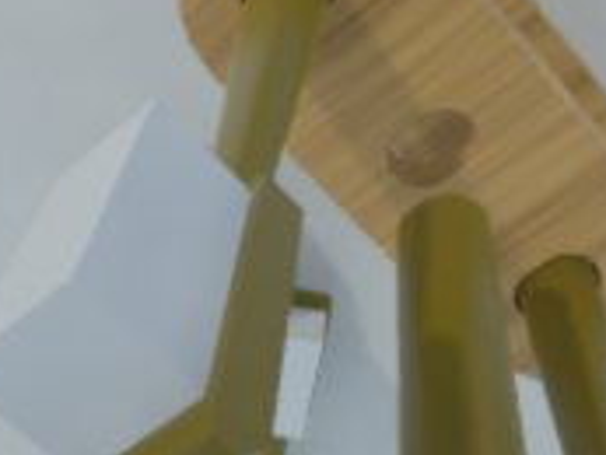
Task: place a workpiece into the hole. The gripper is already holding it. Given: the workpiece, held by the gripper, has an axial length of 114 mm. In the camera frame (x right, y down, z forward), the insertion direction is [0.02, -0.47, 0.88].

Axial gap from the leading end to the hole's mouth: 14 mm
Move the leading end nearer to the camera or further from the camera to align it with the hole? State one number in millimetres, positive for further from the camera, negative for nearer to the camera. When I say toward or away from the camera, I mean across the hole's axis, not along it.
-1
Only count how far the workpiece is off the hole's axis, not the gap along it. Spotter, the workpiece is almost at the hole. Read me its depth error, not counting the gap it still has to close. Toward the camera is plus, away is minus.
-1 mm
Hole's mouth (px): (432, 149)
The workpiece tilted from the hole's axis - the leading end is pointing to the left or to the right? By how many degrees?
0°
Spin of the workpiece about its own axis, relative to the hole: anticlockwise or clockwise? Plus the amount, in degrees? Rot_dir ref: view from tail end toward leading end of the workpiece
Clockwise, 21°
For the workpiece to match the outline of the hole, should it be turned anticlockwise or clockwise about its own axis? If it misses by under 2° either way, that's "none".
Anticlockwise
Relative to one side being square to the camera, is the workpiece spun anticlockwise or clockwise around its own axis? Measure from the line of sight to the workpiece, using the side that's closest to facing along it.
Anticlockwise
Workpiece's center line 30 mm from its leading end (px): (455, 381)
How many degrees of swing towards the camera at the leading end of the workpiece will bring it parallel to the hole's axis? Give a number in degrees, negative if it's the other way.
0
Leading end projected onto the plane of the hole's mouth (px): (436, 154)
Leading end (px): (441, 211)
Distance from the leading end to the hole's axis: 1 mm
